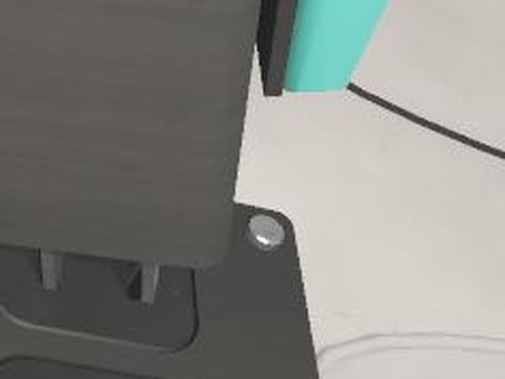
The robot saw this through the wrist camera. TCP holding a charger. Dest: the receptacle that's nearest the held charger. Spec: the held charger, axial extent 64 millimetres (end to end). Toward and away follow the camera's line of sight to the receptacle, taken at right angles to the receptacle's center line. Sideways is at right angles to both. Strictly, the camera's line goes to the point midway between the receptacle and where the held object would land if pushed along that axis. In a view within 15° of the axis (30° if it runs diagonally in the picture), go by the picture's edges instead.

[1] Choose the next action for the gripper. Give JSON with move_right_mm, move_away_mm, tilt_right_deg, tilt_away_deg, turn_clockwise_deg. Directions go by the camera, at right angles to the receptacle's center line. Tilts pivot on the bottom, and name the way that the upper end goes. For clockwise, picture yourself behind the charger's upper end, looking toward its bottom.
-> {"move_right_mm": -1.6, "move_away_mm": 3.3, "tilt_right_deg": 17, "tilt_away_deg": 10, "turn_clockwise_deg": -11}

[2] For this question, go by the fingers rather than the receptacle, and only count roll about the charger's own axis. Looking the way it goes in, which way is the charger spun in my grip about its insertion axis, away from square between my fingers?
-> Clockwise

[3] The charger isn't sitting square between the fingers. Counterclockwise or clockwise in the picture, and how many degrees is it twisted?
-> Clockwise, 11°

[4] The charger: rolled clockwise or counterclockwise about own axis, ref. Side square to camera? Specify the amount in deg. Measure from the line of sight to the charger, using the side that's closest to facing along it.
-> Clockwise, 11°

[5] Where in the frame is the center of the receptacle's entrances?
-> (94, 267)

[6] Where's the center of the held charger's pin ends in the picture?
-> (102, 277)

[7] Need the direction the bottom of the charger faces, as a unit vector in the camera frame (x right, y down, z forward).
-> [0.04, 0.58, 0.82]

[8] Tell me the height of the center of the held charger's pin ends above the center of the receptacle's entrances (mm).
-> 3 mm

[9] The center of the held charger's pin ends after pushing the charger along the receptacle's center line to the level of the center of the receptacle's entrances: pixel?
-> (95, 289)

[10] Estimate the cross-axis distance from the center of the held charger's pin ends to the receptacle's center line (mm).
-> 4 mm
